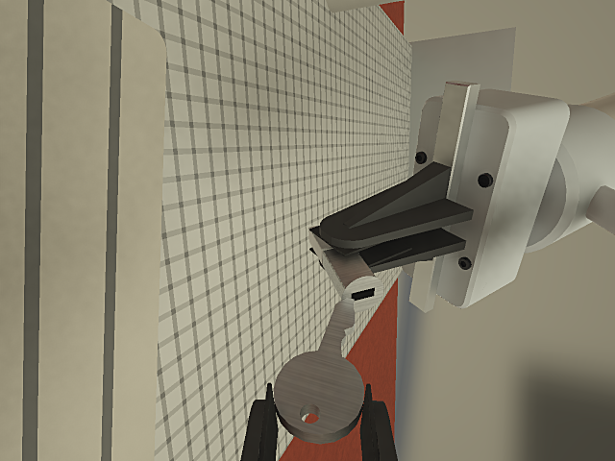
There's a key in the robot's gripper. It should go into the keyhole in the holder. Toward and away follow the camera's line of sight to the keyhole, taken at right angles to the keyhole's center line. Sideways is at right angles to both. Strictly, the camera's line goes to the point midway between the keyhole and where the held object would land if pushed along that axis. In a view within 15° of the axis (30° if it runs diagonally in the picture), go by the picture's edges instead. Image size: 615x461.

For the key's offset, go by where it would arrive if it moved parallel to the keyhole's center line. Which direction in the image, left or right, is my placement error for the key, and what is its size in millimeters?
Left, 4 mm
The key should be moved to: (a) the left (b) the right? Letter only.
b
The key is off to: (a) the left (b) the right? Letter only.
a
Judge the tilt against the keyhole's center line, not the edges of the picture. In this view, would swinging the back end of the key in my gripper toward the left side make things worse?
Yes
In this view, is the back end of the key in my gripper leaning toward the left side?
Yes
